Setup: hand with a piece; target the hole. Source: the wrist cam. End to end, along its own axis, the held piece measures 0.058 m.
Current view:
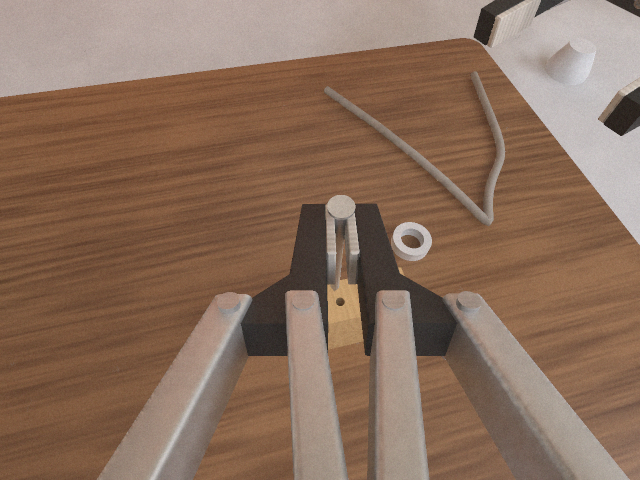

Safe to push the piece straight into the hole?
Not yet. Tilt the piece's rear end 2° right, pivoting on its tip. Shift the piece 3 mm right and 5 mm farther from the camera. Then guide it straight in.
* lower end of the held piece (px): (334, 290)
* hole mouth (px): (340, 301)
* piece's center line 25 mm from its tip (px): (336, 262)
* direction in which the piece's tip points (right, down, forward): [0.02, 0.50, 0.86]
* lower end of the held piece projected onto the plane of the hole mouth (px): (330, 309)
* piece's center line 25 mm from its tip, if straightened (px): (340, 261)
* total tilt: 3°
